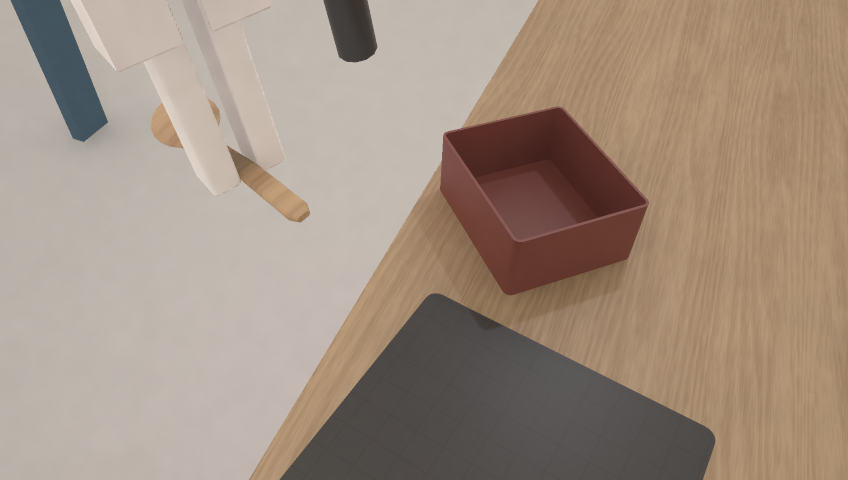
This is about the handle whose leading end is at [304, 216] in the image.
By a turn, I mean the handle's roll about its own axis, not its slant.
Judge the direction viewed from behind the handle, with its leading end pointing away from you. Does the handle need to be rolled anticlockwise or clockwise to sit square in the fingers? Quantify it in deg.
anticlockwise, 10°
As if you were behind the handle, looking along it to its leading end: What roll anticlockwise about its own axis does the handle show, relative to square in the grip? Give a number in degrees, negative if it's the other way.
-10
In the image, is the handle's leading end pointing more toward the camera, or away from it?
toward
